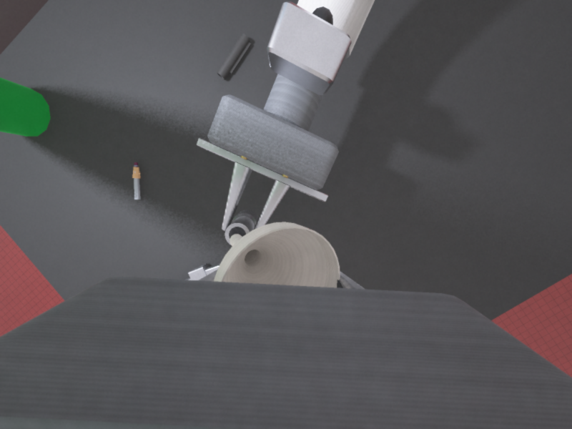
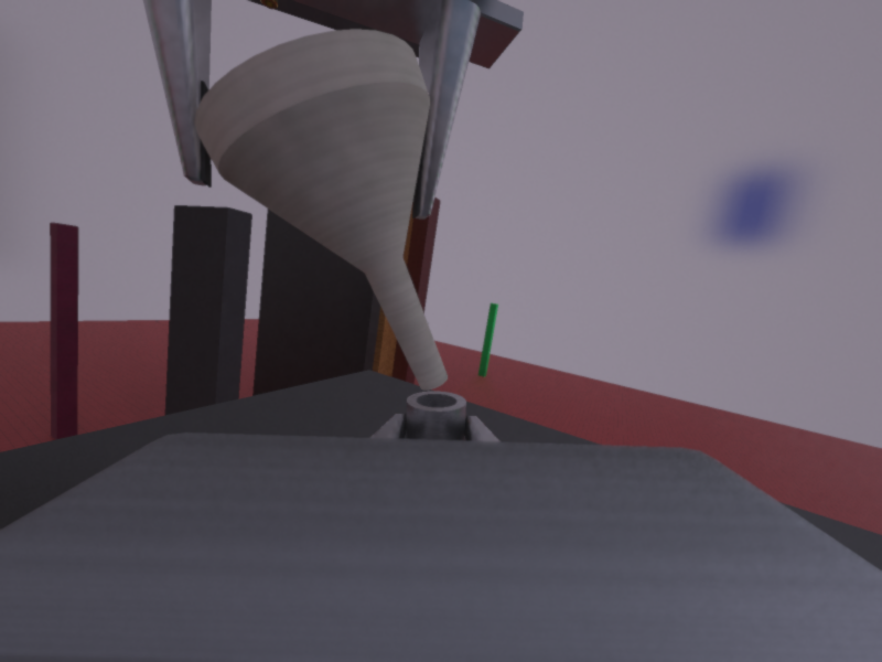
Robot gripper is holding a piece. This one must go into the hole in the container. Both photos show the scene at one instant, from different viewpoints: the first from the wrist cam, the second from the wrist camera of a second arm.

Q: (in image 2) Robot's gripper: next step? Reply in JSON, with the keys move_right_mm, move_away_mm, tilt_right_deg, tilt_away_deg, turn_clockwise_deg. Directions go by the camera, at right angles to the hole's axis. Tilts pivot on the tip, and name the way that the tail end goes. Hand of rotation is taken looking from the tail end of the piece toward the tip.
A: {"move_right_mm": 1.1, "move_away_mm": -2.5, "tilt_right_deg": 23, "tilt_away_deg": 10, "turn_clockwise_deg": 0}
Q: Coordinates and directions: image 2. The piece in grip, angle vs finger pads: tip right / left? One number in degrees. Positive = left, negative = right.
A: -27
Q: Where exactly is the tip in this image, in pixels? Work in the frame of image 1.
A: (236, 240)
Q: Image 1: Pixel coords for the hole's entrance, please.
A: (237, 235)
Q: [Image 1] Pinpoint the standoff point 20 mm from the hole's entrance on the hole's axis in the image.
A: (232, 242)
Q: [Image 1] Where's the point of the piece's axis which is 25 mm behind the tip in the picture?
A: (244, 249)
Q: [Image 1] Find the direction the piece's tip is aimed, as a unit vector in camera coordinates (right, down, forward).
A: [-0.45, -0.16, 0.88]
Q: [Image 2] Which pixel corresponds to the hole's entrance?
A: (436, 400)
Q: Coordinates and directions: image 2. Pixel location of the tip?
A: (434, 381)
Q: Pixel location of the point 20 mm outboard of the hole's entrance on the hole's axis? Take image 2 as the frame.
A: (438, 344)
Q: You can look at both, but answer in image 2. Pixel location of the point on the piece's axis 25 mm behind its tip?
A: (407, 319)
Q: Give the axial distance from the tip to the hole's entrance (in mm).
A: 6.0 mm
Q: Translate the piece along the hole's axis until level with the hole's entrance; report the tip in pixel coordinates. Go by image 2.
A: (433, 397)
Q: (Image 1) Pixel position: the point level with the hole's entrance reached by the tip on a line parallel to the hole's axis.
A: (237, 238)
